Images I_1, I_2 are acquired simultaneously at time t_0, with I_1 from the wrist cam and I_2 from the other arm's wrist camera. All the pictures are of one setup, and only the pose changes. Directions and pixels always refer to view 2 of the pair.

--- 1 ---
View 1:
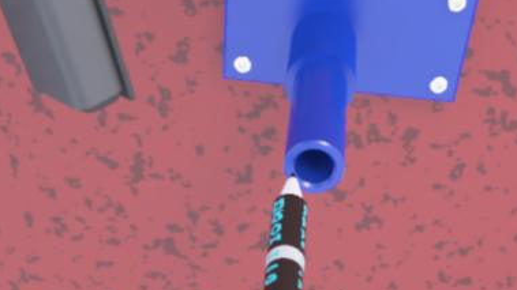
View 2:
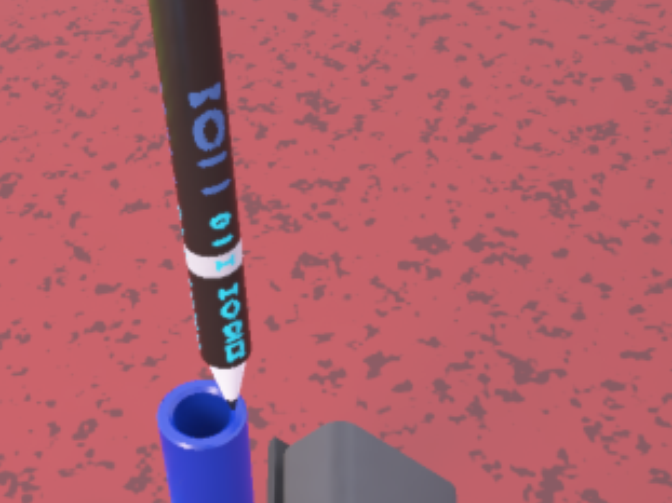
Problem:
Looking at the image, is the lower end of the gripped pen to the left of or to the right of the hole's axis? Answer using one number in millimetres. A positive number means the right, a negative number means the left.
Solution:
5
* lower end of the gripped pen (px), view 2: [233, 408]
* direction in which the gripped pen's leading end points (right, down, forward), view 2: [0.11, 0.67, 0.73]
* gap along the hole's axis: 0 mm

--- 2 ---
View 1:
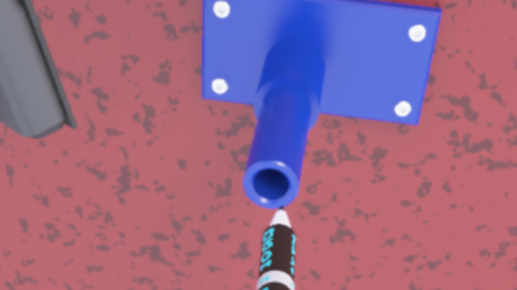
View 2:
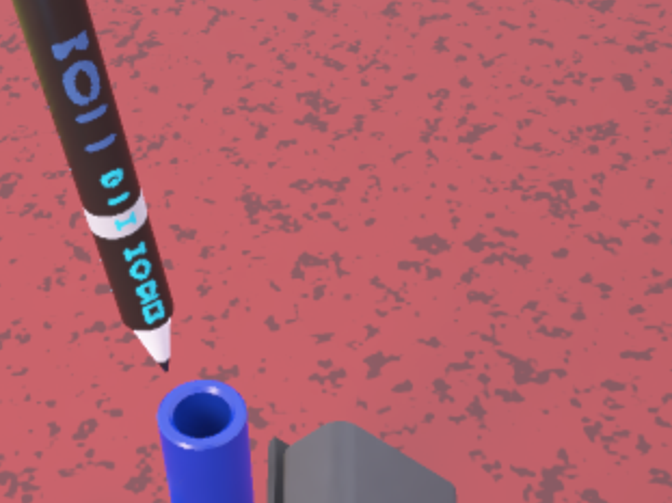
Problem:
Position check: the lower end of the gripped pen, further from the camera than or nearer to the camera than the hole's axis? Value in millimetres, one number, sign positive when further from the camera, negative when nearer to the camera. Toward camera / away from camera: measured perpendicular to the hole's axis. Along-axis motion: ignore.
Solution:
0
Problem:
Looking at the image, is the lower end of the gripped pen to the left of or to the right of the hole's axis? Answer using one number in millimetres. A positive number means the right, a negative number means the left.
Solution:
-4
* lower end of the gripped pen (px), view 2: [166, 370]
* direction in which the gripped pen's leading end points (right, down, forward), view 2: [0.18, 0.62, 0.76]
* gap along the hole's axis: 11 mm

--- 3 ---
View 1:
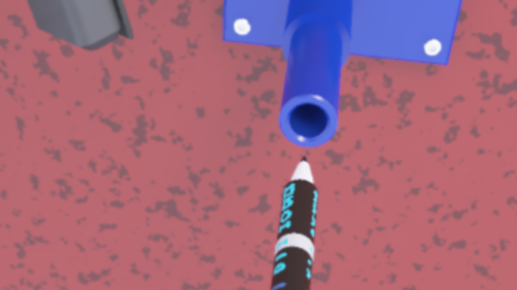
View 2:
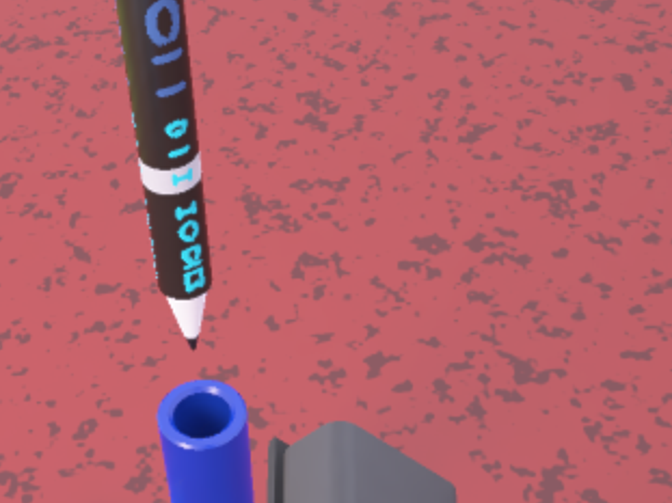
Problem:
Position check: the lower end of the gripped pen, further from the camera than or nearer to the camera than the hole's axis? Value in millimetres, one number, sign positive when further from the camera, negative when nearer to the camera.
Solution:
0
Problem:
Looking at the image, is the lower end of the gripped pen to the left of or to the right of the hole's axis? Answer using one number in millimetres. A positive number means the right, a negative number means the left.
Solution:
0
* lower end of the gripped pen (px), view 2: [193, 348]
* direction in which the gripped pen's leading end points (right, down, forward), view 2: [0.09, 0.68, 0.72]
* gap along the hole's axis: 14 mm

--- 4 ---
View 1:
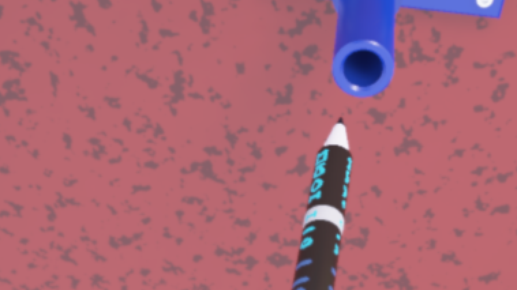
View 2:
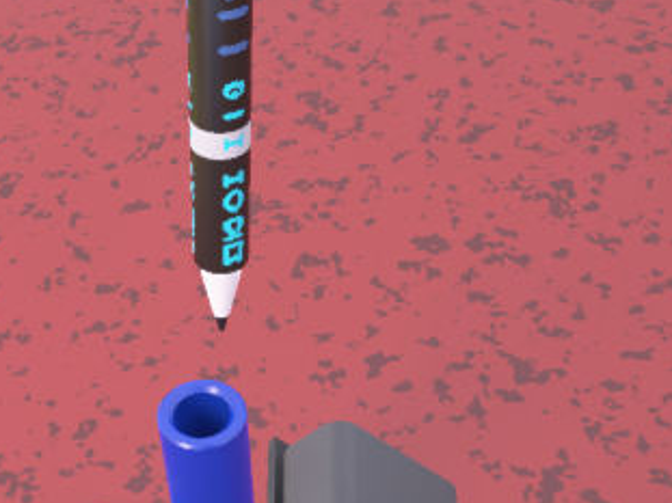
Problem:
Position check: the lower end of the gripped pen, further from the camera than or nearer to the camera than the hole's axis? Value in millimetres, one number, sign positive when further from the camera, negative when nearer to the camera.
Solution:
0
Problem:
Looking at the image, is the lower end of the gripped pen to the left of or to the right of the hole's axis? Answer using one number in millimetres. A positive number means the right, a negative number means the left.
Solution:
4
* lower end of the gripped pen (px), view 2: [221, 329]
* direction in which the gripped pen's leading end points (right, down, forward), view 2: [0.03, 0.72, 0.69]
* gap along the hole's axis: 17 mm

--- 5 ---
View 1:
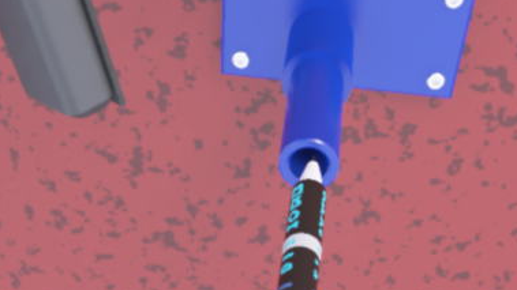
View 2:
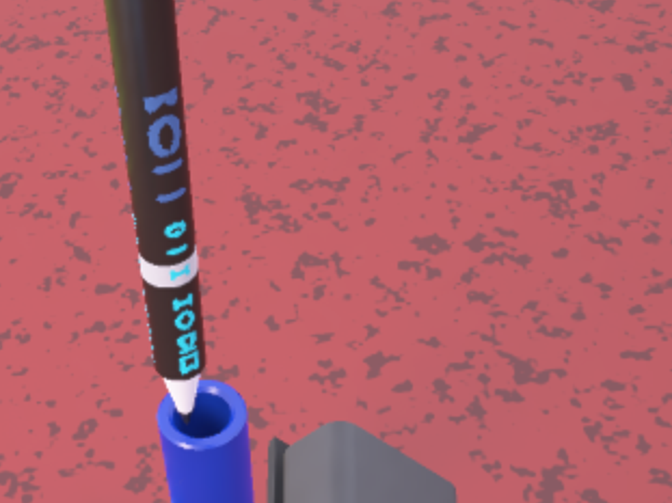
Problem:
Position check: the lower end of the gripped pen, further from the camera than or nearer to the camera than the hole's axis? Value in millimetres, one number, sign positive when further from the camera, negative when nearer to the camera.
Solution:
-3
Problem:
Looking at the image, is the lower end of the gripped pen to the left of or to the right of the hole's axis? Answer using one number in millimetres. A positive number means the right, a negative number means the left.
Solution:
-2
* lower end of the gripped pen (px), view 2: [186, 421]
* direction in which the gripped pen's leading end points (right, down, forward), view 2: [0.08, 0.68, 0.73]
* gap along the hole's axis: 2 mm

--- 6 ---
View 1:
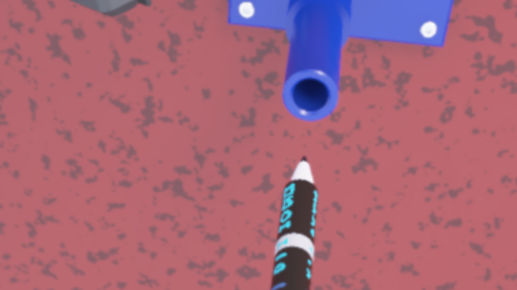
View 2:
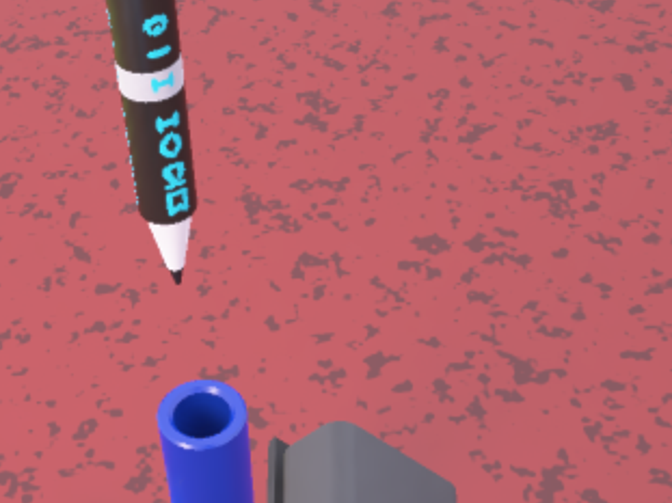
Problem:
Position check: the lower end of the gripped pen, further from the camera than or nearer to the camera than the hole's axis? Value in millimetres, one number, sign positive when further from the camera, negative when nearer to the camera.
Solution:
-2
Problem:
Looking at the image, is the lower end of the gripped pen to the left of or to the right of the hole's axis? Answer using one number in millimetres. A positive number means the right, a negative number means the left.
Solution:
-1
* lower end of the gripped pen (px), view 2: [178, 283]
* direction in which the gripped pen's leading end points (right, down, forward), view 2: [0.09, 0.68, 0.72]
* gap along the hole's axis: 29 mm
